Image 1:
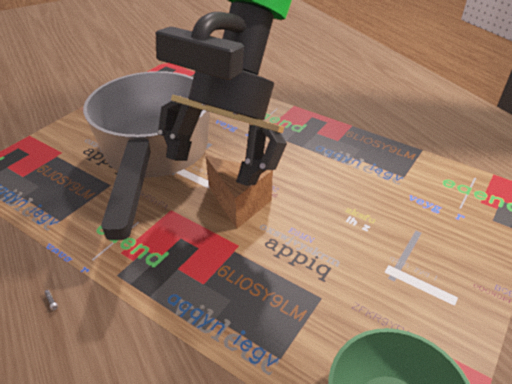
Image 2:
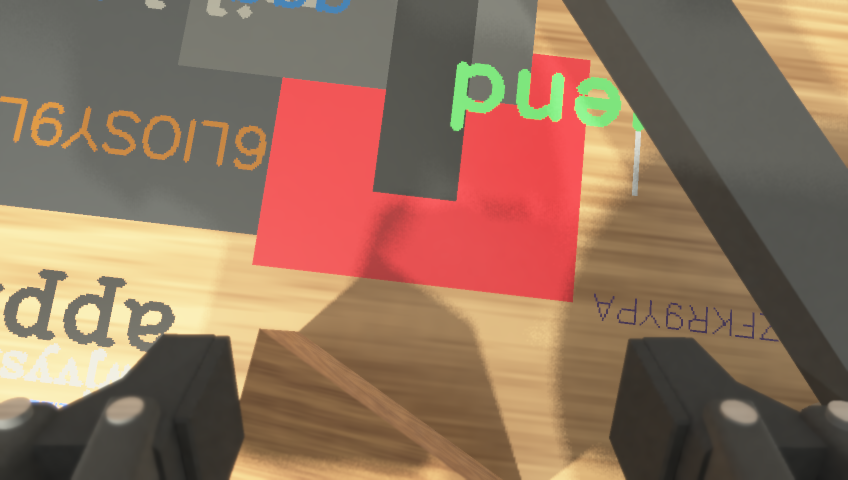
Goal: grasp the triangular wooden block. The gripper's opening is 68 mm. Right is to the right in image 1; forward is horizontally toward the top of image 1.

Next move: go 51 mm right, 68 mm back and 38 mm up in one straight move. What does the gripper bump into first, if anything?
Nothing
